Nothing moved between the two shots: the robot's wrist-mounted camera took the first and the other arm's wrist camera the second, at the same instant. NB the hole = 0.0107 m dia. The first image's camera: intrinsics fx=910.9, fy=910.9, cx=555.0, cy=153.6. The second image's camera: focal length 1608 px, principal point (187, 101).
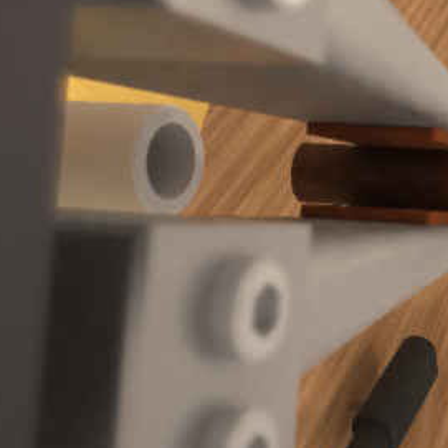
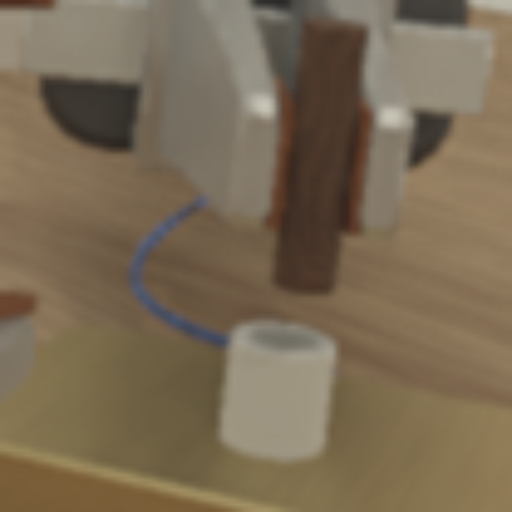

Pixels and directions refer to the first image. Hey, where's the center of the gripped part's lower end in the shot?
(304, 172)
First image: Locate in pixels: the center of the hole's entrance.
(171, 161)
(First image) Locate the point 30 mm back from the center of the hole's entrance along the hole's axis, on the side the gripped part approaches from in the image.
(373, 171)
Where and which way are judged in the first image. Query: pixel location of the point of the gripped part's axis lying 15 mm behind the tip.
(399, 177)
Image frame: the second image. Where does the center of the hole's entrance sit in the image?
(283, 338)
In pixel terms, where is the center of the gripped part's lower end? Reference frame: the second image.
(303, 284)
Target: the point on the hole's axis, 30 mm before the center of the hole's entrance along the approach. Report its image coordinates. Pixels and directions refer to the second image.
(306, 142)
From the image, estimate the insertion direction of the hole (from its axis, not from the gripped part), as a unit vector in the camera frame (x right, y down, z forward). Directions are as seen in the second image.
[-0.10, 0.98, 0.16]
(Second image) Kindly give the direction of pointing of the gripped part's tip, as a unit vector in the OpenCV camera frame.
[-0.10, 0.97, 0.22]
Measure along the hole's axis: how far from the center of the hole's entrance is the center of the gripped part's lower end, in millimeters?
12 mm
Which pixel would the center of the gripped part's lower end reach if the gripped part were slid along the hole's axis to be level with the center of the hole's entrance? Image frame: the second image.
(292, 370)
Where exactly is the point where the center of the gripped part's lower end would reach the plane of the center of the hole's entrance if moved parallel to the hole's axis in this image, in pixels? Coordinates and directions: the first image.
(230, 168)
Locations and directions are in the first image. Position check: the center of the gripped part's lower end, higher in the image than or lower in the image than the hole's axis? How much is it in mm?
1 mm lower
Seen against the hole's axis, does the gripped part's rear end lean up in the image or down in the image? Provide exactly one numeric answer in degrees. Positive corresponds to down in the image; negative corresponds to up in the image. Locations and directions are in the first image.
0
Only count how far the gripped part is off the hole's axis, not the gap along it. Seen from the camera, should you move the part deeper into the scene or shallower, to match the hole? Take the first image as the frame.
Shallower
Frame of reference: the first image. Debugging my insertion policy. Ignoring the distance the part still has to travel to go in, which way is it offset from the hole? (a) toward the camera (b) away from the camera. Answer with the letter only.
b
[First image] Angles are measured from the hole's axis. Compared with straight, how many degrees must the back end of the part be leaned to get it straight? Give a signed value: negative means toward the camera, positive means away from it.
-3°
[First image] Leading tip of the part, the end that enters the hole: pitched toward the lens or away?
Toward the lens
